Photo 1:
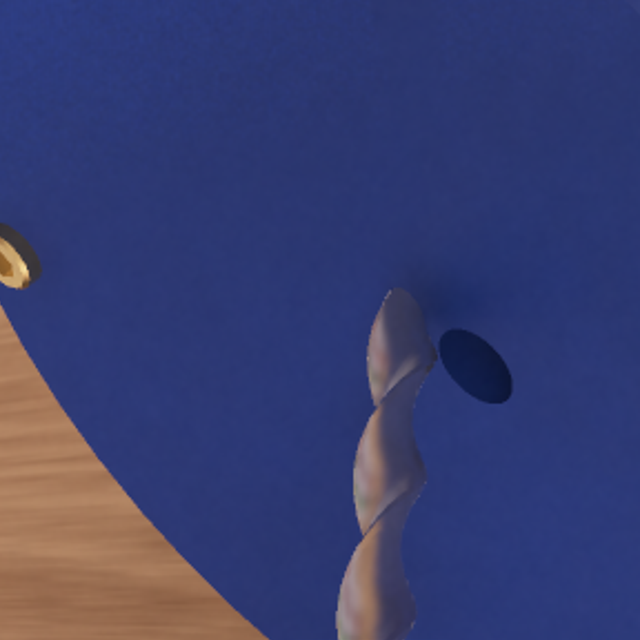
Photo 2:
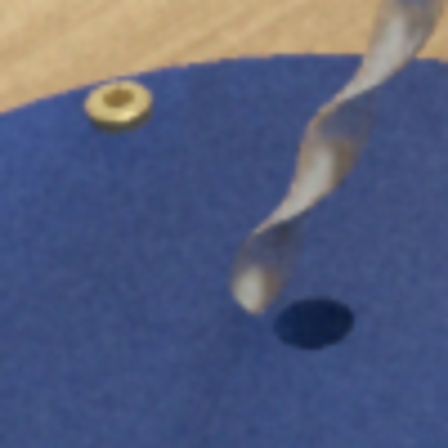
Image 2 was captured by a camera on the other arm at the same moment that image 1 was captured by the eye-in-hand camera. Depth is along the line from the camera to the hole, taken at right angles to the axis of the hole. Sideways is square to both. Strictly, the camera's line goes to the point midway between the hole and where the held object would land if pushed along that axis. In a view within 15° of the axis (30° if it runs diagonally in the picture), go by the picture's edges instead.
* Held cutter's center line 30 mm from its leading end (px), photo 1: (380, 578)
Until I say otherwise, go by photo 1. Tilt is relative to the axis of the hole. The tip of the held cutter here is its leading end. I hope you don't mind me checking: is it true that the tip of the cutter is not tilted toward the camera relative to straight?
Yes
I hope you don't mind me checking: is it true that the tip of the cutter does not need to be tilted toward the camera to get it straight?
No
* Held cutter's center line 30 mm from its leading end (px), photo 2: (398, 31)
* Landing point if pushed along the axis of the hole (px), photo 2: (246, 308)
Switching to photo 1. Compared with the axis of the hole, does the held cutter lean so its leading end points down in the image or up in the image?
Up
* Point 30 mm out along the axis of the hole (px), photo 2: (278, 51)
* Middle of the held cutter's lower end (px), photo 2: (245, 296)
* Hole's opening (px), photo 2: (313, 323)
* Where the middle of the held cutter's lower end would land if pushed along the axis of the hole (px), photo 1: (417, 304)
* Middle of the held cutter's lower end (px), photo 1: (406, 313)
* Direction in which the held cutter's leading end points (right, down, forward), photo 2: [-0.47, 0.73, 0.50]
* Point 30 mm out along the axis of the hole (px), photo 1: (233, 595)
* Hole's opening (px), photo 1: (475, 366)
